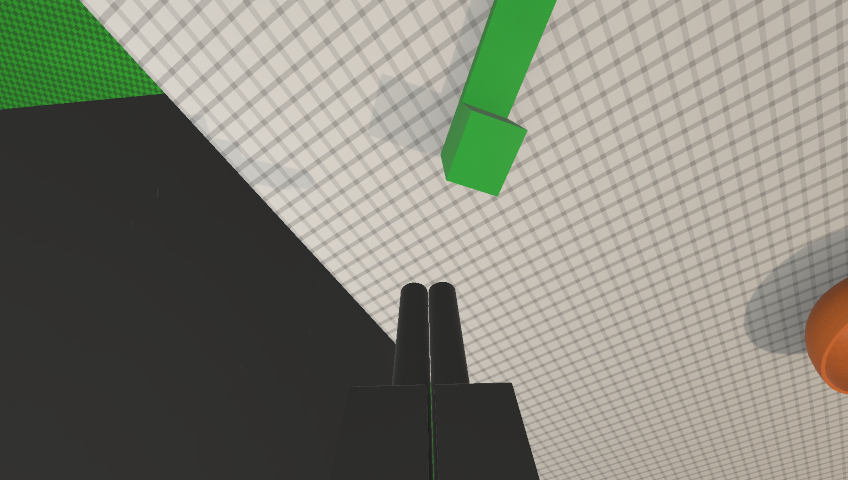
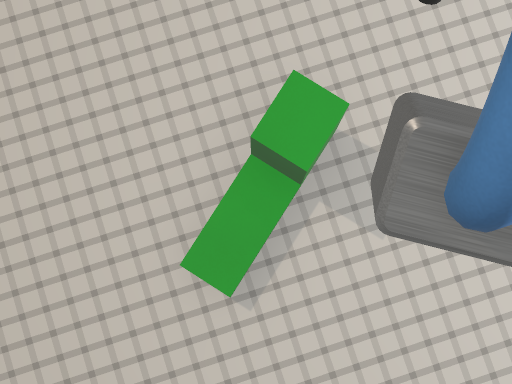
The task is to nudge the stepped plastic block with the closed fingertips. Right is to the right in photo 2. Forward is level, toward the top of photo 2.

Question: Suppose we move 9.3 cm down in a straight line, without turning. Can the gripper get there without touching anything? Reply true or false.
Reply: true
